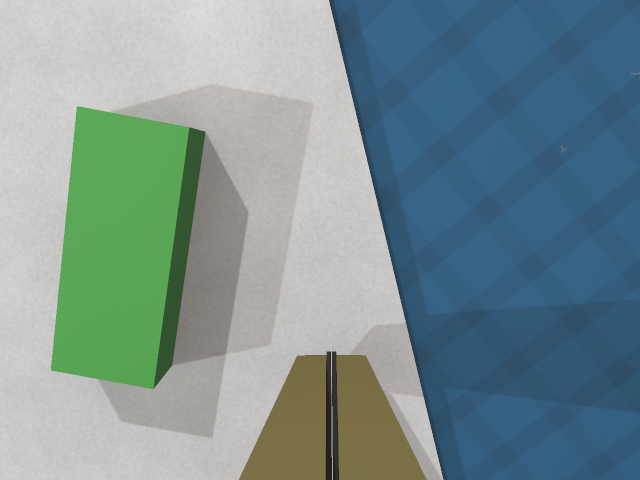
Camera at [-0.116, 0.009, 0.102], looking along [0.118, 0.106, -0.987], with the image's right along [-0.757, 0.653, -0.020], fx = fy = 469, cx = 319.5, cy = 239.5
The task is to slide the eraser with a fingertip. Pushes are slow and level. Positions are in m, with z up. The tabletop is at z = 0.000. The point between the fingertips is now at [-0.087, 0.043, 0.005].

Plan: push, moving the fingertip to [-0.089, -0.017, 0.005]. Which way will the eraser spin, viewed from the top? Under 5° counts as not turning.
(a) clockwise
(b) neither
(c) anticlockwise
c

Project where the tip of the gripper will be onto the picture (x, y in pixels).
[149, 158]
